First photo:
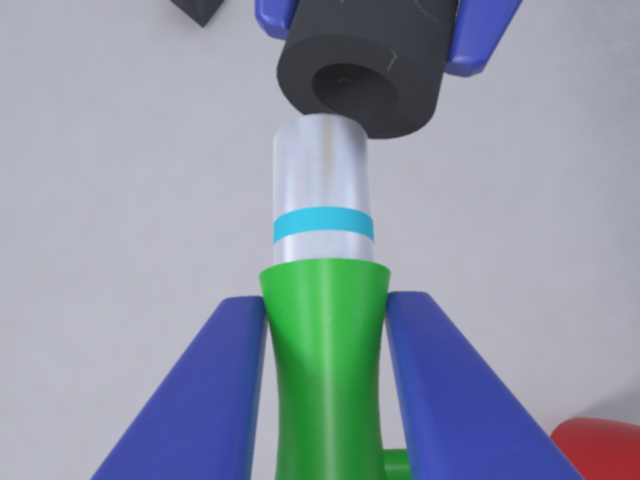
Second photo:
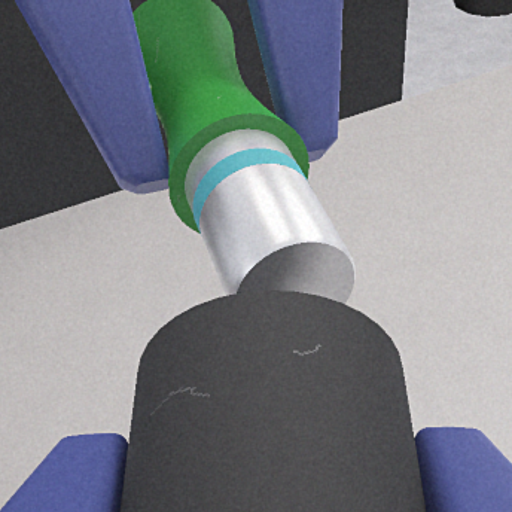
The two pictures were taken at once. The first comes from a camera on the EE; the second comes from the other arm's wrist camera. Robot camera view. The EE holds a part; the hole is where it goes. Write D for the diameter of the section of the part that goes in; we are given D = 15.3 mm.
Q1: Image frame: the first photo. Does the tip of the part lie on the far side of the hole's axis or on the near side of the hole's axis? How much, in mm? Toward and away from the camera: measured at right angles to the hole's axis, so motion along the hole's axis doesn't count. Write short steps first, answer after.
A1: The first photo: leading end at [320, 137], hole at [354, 93]
The second photo: leading end at [295, 292], hole at [270, 384]
Let g be the gap along the axis, d the offset away from the first photo's camera, and s the offset to the right in the first photo
s ≈ -3.5 mm
In the first photo it looks 8.2 mm out along the axis: 0.82 g + 0.57 d + 0.01 s = 8.2
In the second photo it looks 10.6 mm out along the axis: 0.78 g - 0.62 d - 0.09 s = 10.6
Solving: g = 11.5 mm, d = -2.1 mm
Final answer: 2.1 mm to the near side
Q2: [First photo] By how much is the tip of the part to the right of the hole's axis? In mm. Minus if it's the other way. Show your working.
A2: Leading end at [320, 137], hole at [354, 93]
Gap along the axis ≈ 11.5 mm
Pushed straight in, it lands at [337, 80]
Its miss has a component of 19.9 px left
Scale that way ≈ 5.78 px/mm
Offset = 19.9 / 5.78 = 3.4 mm
Final answer: -3.4
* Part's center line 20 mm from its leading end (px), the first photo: [324, 254]
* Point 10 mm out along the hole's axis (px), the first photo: [340, 141]
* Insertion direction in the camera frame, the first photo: [0.25, -0.90, 0.36]
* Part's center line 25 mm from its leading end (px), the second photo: [237, 174]
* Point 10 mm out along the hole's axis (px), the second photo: [269, 318]
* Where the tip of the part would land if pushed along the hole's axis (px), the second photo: [299, 369]
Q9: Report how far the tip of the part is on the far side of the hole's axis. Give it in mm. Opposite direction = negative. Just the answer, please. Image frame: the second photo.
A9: -2.5
